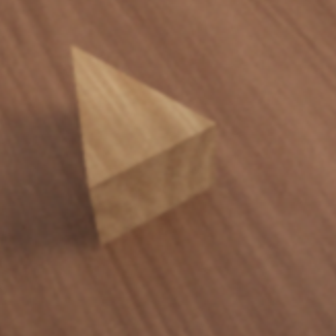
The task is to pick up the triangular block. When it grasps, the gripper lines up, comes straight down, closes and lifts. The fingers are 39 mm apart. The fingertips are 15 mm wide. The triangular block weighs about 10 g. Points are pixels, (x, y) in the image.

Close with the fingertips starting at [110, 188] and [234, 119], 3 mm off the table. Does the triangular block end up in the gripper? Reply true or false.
false
